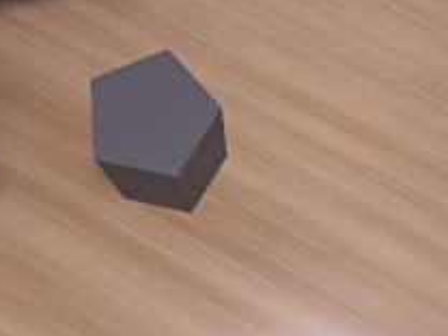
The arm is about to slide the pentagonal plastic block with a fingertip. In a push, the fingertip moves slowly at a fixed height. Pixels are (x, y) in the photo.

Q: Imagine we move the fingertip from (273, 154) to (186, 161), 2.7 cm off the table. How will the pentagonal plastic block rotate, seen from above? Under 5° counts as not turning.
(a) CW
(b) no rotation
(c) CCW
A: a
